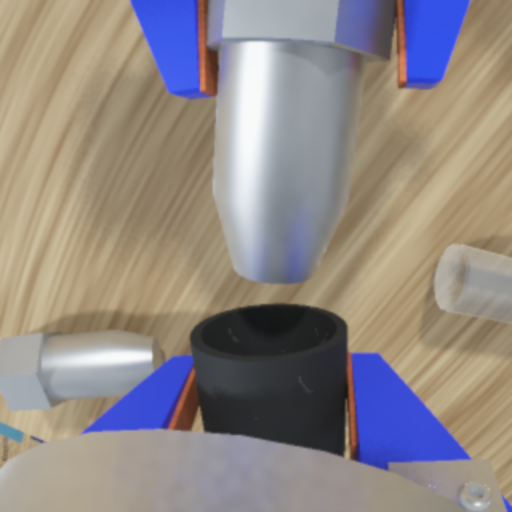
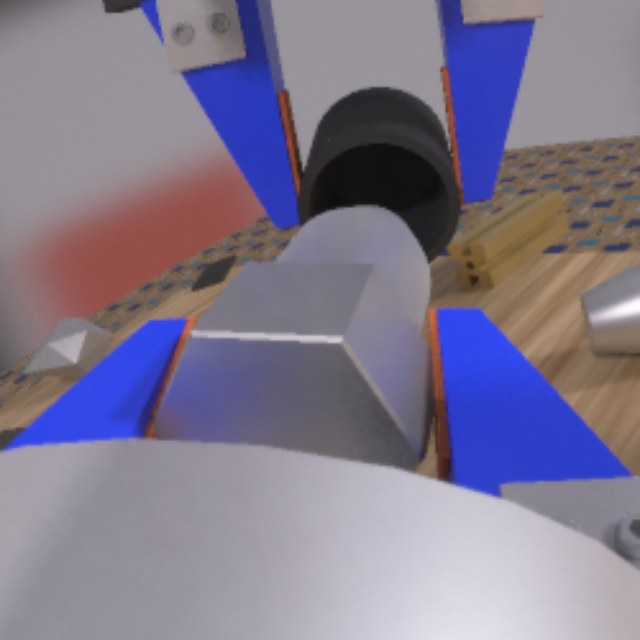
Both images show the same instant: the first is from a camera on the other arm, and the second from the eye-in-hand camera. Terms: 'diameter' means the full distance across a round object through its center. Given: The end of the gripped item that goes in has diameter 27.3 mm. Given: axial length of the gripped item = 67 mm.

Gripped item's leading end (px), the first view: [274, 267]
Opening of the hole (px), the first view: [268, 327]
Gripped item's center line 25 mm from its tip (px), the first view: [284, 152]
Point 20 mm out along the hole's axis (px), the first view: [263, 238]
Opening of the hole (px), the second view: [378, 209]
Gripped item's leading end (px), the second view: [370, 247]
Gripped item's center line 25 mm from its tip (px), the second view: [346, 299]
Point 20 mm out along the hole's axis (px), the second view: [377, 253]
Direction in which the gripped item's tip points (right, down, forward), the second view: [0.15, -0.51, 0.85]
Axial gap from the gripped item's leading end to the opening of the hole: 13 mm
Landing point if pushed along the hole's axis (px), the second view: [372, 219]
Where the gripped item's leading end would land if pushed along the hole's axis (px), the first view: [277, 324]

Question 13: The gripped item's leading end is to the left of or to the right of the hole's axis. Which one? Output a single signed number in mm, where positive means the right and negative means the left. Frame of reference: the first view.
2

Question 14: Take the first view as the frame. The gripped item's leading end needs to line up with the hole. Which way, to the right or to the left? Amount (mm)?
2 mm left

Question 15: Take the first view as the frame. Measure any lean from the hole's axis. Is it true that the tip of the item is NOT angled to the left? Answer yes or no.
no

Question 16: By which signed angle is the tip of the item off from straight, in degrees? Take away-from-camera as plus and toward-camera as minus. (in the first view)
+9°

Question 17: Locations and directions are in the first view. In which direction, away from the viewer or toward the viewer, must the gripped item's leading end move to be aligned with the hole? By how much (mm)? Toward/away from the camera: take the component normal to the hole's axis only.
2 mm toward
